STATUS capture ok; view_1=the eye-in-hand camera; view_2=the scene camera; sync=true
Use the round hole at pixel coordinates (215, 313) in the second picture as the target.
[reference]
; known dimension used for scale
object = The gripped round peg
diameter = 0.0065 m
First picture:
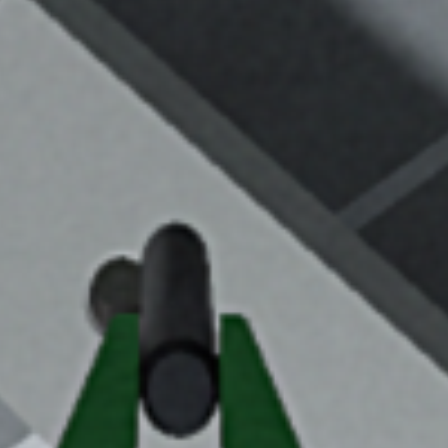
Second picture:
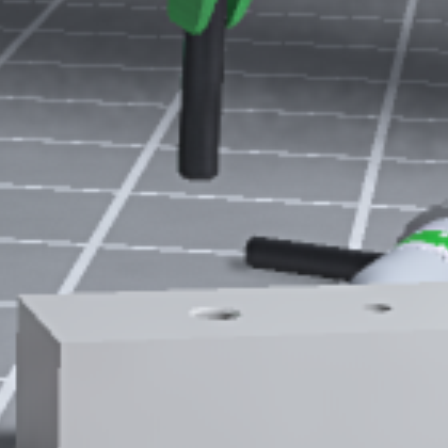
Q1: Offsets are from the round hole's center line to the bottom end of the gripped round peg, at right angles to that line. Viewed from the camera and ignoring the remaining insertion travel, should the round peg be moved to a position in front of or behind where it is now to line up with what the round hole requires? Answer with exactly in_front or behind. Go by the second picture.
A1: in_front
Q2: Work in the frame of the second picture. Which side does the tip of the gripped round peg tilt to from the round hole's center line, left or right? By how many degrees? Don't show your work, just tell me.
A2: 1° left
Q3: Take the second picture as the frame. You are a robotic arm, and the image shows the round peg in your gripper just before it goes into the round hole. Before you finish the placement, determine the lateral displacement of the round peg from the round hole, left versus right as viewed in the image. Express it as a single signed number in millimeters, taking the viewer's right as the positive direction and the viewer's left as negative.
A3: -4 mm
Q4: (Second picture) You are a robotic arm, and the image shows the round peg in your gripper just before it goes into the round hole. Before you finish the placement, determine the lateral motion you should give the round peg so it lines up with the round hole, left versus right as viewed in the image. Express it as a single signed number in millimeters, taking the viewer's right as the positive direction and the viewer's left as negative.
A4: +4 mm
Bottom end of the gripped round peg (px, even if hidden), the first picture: (175, 259)
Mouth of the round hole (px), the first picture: (121, 297)
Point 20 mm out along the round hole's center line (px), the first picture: (114, 372)
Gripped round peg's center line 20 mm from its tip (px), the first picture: (178, 339)
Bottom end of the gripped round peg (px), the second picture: (197, 177)
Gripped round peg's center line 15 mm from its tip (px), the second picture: (202, 81)
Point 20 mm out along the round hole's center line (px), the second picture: (220, 185)
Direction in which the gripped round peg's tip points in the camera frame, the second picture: [-0.05, 0.93, 0.37]
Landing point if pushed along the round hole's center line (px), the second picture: (193, 297)
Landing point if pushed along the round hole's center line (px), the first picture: (175, 201)
